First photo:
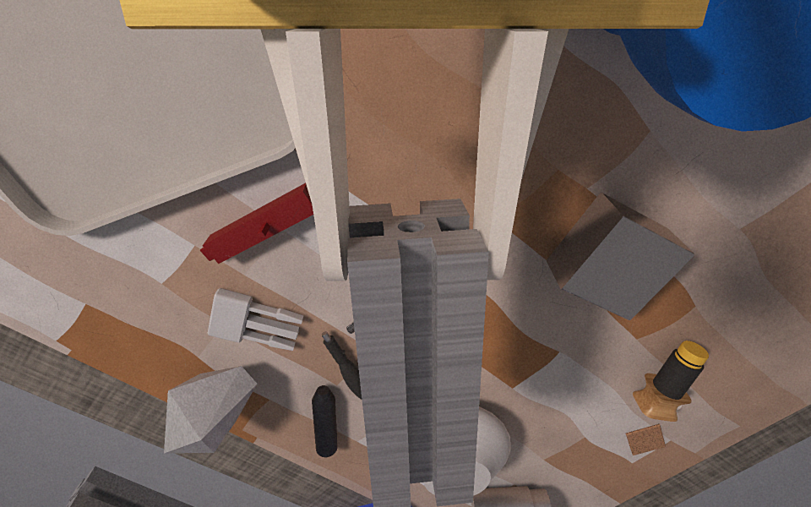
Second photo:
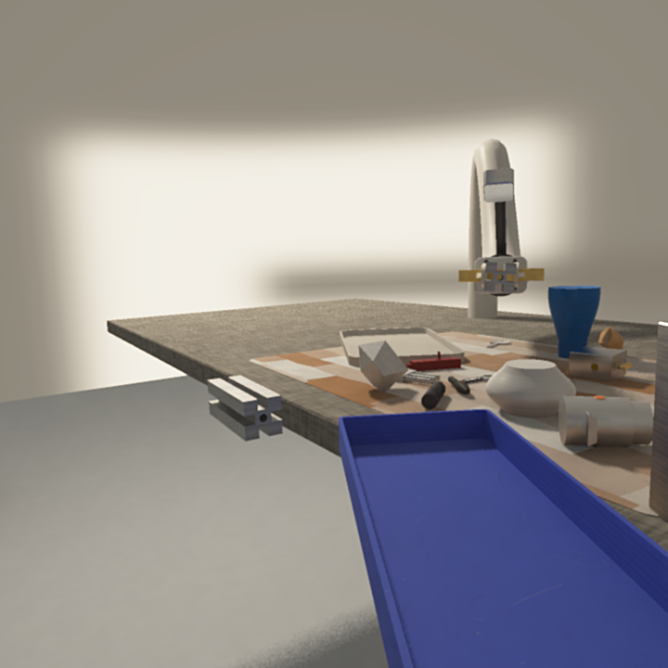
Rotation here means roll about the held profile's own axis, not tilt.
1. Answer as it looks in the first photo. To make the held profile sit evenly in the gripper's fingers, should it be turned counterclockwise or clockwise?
Clockwise
